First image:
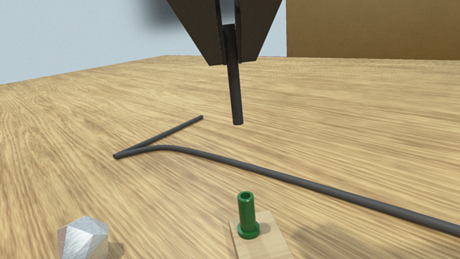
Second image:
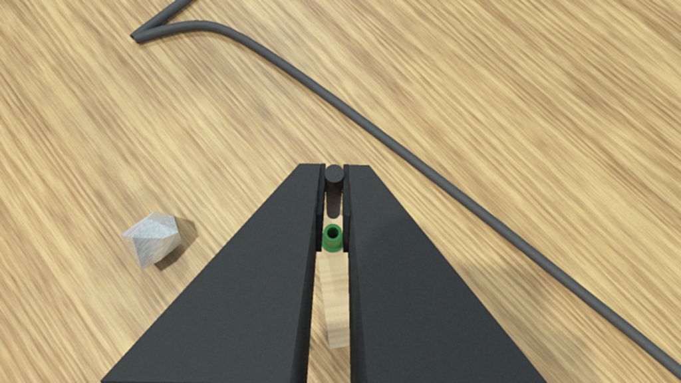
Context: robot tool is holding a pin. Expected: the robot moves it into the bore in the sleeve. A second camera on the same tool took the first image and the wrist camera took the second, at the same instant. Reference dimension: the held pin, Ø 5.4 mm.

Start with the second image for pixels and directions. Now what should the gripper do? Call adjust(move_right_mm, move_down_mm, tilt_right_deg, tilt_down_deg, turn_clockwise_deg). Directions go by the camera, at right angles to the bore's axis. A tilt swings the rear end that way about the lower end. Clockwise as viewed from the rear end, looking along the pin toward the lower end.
adjust(0.0, 0.1, 0, 0, 0)
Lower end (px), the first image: [238, 123]
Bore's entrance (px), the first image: [245, 195]
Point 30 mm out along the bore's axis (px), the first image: [240, 149]
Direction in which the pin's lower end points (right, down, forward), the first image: [0.10, 0.92, 0.38]
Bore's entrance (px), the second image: [332, 232]
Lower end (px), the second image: [333, 212]
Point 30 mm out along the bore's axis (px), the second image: [333, 220]
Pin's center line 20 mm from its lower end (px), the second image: [333, 198]
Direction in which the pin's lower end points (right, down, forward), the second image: [-0.02, 0.29, 0.96]
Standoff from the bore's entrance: 44.4 mm
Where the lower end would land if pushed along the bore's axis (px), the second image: [332, 232]
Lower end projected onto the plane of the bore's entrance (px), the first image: [245, 195]
